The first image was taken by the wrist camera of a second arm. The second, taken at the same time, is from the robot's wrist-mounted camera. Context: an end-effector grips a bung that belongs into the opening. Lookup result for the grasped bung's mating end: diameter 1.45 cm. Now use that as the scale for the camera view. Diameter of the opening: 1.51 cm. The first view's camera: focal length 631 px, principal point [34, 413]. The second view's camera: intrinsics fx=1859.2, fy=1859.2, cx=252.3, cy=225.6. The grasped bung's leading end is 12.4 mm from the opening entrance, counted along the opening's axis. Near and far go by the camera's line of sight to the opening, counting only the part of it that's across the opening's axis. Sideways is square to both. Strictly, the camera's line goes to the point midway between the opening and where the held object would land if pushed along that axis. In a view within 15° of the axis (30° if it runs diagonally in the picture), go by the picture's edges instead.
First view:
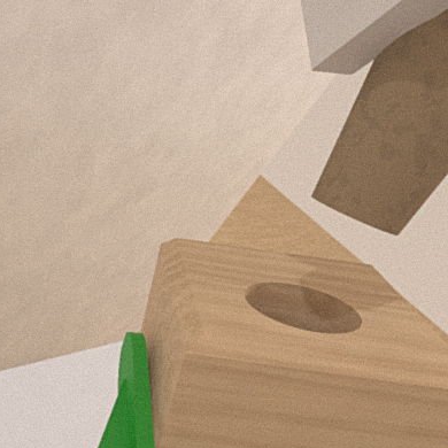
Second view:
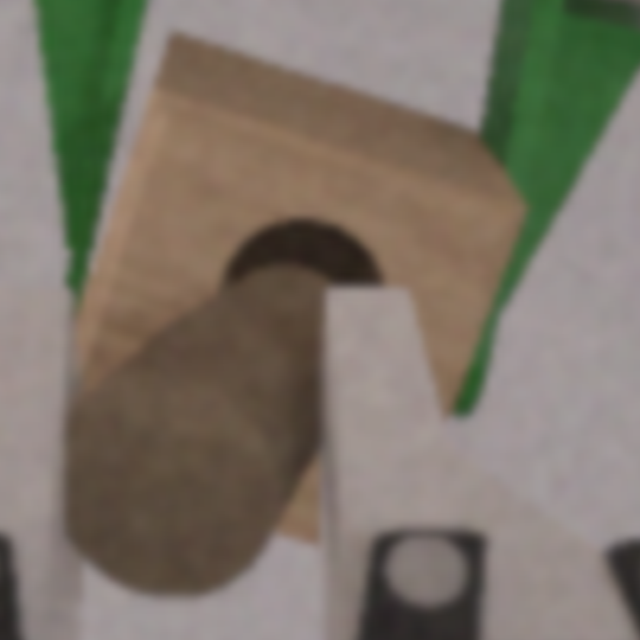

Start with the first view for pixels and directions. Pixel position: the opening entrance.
[301, 306]

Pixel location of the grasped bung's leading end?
[353, 215]

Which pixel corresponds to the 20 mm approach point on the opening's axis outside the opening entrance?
[364, 145]

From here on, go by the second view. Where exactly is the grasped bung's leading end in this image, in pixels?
[288, 329]

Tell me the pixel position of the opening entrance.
[302, 300]

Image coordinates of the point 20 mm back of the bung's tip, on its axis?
[226, 406]

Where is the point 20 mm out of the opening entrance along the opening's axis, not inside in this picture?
[308, 370]

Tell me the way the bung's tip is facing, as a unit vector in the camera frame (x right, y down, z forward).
[0.24, -0.23, 0.94]

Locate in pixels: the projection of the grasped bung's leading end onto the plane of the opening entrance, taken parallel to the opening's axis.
[286, 288]

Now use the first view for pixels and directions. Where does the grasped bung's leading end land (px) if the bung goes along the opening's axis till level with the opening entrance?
[315, 309]

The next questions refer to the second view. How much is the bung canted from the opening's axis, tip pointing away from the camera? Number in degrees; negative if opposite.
1

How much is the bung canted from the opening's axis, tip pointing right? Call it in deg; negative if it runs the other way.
14

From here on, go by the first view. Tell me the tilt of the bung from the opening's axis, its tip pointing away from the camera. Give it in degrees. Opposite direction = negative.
-9

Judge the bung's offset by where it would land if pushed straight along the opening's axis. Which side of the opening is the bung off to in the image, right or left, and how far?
Right, 2 mm

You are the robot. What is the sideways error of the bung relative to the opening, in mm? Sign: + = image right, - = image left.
+2 mm
